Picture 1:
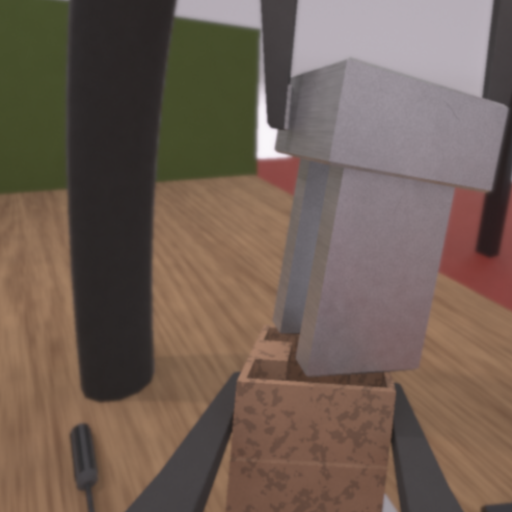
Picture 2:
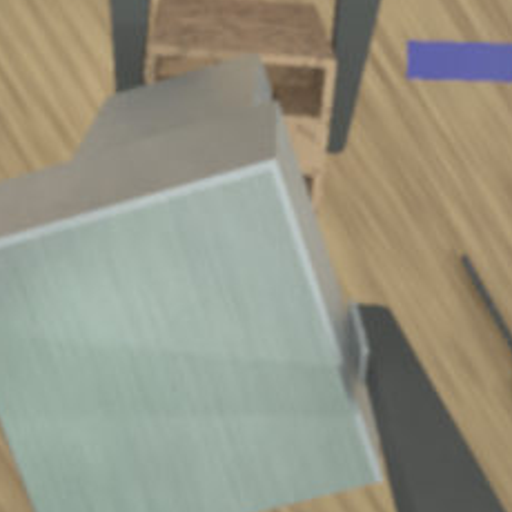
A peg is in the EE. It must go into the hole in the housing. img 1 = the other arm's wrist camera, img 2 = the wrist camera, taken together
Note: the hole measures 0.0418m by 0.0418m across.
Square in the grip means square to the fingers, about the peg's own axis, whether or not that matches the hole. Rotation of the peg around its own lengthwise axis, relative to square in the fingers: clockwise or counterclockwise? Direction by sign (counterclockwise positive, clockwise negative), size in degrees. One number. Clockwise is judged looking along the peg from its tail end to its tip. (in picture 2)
23
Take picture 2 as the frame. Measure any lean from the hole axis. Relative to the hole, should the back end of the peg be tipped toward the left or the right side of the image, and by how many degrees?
Toward the right side, 4 degrees
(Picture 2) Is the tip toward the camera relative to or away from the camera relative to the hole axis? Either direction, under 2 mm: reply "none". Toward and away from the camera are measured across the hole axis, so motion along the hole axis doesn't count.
none
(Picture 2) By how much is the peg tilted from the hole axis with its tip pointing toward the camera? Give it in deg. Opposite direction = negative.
-2
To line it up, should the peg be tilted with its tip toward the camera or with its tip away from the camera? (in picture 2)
Tilt it 2° with its tip toward the camera.
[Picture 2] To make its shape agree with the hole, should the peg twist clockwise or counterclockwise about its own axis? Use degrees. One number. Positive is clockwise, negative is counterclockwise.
23
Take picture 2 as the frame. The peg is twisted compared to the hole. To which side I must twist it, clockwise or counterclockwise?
Clockwise
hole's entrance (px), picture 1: [320, 353]
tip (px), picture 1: [340, 346]
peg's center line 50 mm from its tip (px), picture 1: [367, 205]
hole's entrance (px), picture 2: [234, 140]
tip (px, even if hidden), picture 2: [207, 145]
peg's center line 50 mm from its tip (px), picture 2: [186, 246]
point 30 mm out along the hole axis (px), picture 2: [237, 198]
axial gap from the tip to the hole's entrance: 2.7 mm
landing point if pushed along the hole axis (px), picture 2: [207, 141]
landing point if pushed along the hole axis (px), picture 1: [340, 354]
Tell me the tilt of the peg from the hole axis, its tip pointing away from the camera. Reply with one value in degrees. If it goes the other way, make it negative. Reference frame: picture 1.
1
